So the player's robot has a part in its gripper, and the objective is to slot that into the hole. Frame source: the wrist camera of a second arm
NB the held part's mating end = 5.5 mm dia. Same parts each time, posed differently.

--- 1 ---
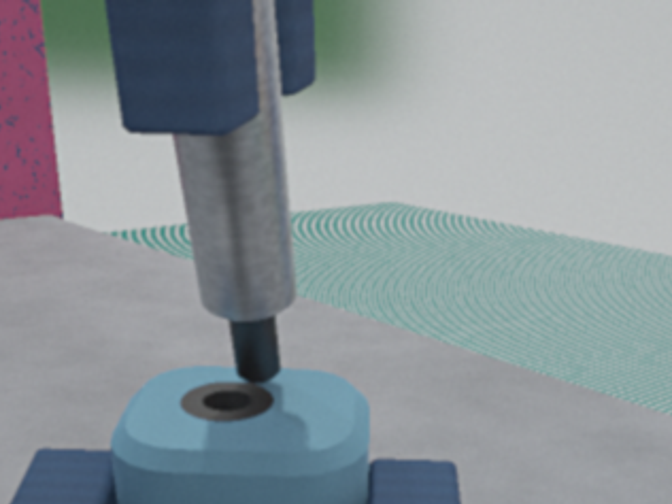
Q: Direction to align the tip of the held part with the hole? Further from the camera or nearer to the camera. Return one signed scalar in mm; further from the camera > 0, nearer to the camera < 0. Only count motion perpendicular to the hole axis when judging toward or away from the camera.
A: -4.9

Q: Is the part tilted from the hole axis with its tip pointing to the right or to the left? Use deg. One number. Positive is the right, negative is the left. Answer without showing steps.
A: 5

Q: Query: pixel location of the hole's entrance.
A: [227, 400]

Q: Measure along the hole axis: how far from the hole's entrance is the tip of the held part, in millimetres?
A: 1.1 mm

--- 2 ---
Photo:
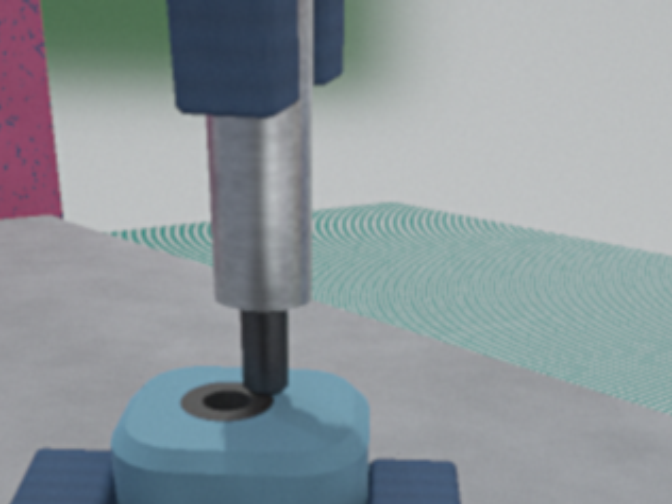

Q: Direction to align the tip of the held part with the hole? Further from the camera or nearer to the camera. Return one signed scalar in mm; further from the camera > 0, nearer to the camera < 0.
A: -1.0

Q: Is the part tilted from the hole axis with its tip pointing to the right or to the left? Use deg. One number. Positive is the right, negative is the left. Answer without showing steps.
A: 0

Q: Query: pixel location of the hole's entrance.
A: [227, 400]

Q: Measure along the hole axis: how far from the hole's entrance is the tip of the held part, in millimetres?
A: 0.7 mm

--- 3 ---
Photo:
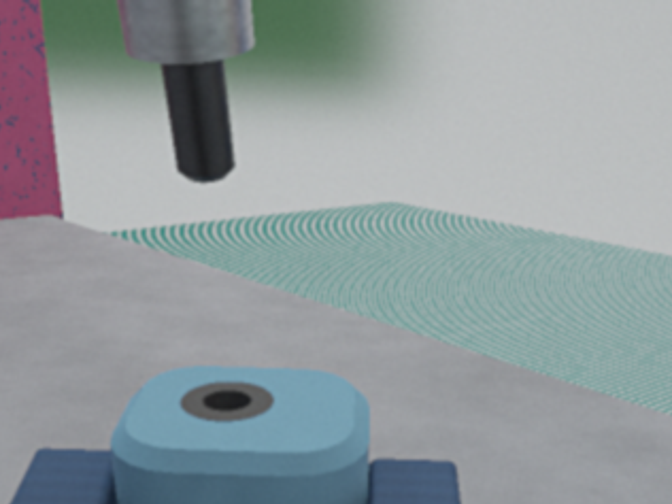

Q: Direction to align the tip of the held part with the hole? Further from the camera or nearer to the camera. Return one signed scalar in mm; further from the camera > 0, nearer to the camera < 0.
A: 7.2

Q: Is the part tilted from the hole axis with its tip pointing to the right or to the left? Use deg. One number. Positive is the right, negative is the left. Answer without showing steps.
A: 4

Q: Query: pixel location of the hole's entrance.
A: [227, 400]

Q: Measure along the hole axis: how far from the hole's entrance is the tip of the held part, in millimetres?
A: 26.5 mm

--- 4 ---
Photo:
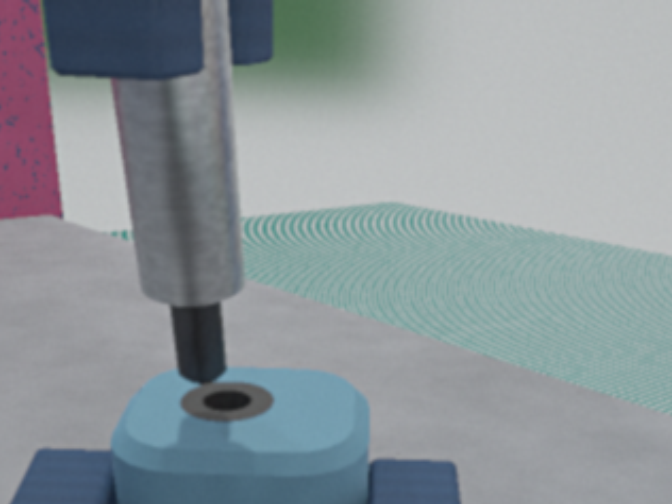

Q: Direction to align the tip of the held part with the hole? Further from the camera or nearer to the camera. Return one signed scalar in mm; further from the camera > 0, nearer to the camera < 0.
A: 1.5

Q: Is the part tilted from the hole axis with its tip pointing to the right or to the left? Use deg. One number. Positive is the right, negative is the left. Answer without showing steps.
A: 2

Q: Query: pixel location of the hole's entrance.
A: [227, 400]

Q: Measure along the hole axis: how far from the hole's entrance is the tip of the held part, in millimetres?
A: 3.9 mm

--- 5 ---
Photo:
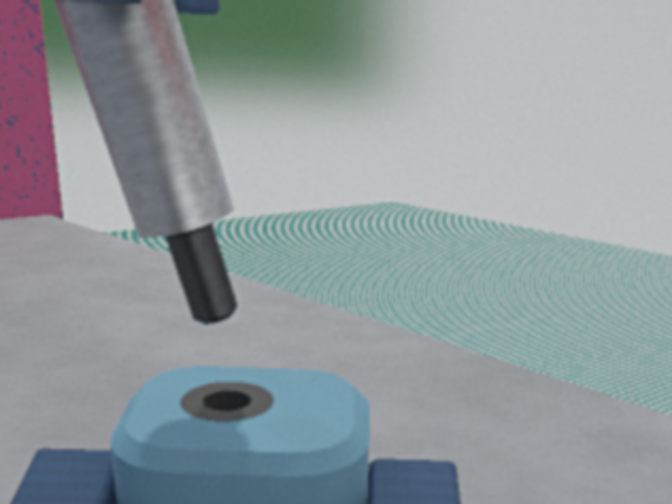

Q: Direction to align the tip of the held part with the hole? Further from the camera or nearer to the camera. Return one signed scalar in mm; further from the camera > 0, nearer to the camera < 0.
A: -3.8

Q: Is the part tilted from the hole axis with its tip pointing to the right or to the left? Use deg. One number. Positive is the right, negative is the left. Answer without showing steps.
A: 14

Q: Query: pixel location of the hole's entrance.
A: [227, 400]

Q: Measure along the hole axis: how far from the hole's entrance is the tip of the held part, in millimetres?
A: 8.6 mm

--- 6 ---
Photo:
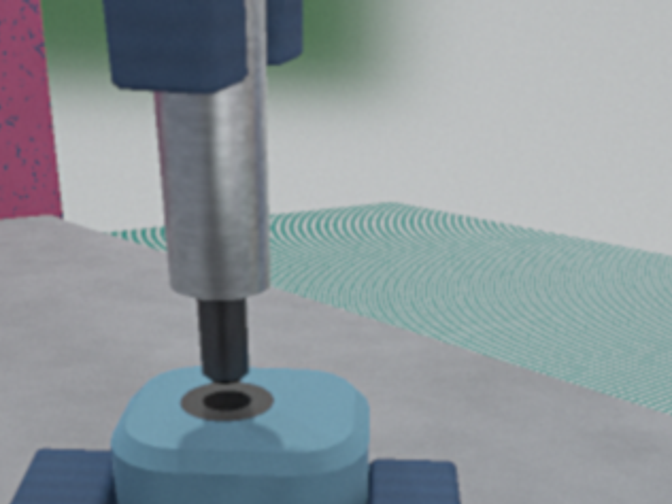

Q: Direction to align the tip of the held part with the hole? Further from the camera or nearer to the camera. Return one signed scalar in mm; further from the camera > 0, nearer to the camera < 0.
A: 0.0

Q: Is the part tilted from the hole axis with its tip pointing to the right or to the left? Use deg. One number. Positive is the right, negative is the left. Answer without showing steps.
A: 0

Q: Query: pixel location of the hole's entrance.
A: [227, 400]

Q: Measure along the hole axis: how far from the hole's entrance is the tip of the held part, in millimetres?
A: 2.9 mm

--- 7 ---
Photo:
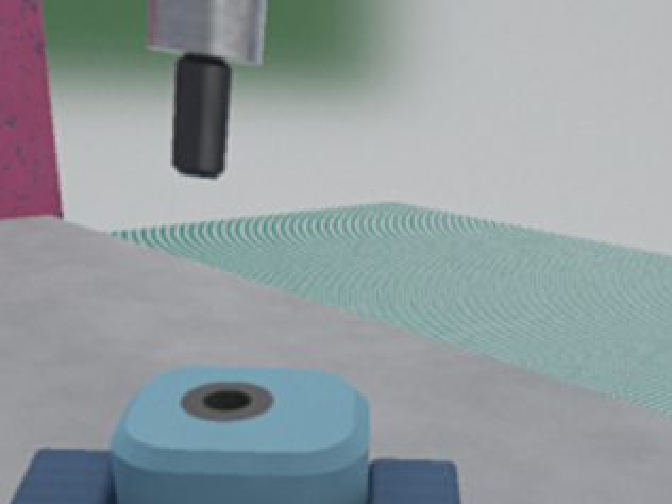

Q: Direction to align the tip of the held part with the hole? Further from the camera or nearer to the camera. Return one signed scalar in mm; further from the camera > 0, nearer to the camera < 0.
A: -0.5

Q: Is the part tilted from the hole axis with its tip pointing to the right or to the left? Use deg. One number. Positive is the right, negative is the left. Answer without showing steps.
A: -7

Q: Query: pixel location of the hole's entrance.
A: [227, 400]

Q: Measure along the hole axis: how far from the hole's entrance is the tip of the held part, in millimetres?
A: 24.8 mm

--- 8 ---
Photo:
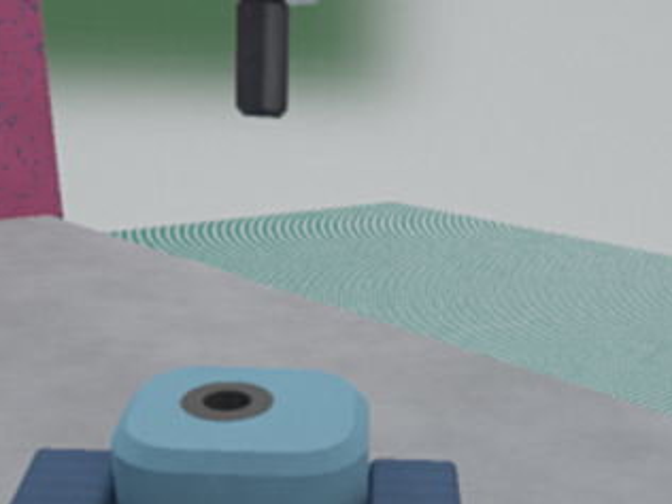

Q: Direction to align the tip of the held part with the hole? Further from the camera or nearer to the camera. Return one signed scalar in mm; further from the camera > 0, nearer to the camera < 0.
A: -5.2

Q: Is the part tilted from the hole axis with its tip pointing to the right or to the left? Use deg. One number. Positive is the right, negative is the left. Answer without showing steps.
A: -3

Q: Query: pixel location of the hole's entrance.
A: [227, 400]

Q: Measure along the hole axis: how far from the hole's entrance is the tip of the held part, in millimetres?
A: 29.7 mm
